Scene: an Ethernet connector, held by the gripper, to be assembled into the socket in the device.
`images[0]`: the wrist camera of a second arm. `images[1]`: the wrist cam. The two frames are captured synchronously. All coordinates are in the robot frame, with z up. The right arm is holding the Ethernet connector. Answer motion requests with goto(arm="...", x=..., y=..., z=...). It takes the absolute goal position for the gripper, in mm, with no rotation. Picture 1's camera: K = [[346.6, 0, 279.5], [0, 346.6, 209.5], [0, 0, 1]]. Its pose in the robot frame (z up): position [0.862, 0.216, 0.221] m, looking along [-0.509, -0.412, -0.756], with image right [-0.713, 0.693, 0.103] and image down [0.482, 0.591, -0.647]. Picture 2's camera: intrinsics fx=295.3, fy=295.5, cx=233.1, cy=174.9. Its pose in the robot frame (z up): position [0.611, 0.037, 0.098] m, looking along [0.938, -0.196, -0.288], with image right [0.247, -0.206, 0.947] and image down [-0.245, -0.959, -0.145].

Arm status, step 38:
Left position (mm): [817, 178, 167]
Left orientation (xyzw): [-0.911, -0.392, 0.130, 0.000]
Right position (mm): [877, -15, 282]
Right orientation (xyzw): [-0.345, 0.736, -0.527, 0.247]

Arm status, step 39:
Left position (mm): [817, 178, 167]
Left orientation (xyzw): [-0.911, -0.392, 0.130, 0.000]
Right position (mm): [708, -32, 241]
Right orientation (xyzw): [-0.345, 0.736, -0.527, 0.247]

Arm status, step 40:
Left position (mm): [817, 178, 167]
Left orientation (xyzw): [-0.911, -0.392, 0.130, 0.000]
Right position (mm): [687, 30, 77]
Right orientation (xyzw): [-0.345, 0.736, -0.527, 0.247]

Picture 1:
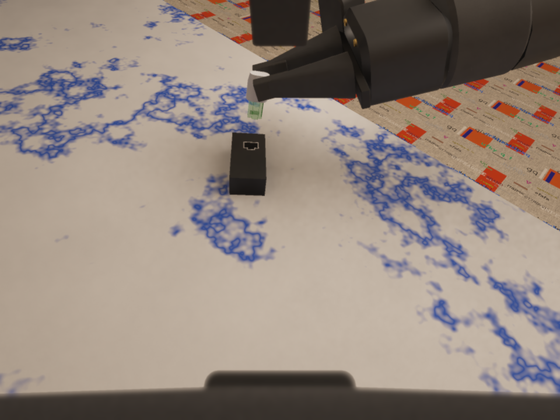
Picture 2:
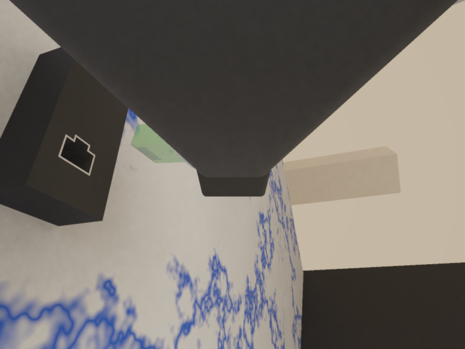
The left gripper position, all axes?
[817, 178, 167]
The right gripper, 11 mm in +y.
goto(arm="right", x=687, y=41, z=77)
